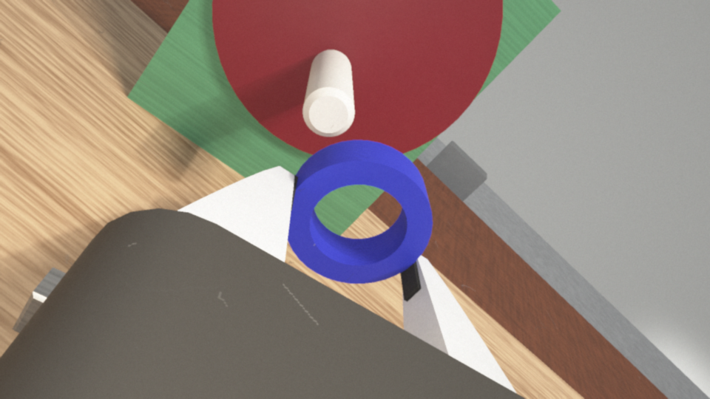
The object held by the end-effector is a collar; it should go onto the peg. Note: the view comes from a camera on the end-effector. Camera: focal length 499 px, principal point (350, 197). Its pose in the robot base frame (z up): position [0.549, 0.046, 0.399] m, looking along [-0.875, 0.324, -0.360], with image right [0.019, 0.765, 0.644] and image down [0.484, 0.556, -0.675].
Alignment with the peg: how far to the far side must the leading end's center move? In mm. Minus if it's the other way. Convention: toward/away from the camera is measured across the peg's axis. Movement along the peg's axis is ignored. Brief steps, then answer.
Leading end at (358, 202), peg at (328, 114)
Gap along the axis ≈ 10.5 mm
Pushed straight on, it lands at (357, 185)
Its miss has a component of 71.2 px to the far side
Scale that way ≈ 3.03 px/mm
Offset = 71.2 / 3.03 = 23.5 mm
Final answer: -23.5

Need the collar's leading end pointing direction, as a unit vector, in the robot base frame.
[-1.00, 0.00, 0.04]

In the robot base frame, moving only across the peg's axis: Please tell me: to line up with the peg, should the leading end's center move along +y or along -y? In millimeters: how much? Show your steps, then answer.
Move right ≈ -8.3 mm, along [0.00, 0.76, 0.65]
Move to the far side ≈ -23.5 mm, along [0.00, 0.65, -0.76]
y: -8.3 × 0.76 + -23.5 × 0.65 = -21.6 mm
Final answer: 21.6 mm -y

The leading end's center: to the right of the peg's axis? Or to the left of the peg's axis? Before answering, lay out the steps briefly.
Leading end at (358, 202), peg at (328, 114)
Gap along the axis ≈ 10.5 mm
Pushed straight on, it lands at (357, 185)
Its miss has a component of 27.4 px right
Scale that way ≈ 3.3 px/mm
Offset = 27.4 / 3.3 = 8.3 mm
Final answer: right

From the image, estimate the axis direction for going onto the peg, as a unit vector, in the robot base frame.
[-1.00, 0.00, 0.00]

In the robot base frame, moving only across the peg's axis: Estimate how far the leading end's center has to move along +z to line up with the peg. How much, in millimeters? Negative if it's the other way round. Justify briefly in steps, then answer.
Move right ≈ -8.3 mm, along [0.00, 0.76, 0.65]
Move to the far side ≈ -23.5 mm, along [0.00, 0.65, -0.76]
z: -8.3 × 0.65 + -23.5 × -0.76 = 12.5 mm
Final answer: +12.5

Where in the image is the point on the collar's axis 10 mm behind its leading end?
(358, 220)

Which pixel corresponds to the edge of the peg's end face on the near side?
(328, 95)

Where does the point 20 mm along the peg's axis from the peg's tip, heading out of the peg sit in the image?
(327, 141)

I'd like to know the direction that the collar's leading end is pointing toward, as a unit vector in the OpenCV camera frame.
[0.00, -0.51, 0.86]

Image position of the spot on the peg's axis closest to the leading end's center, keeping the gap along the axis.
(327, 127)
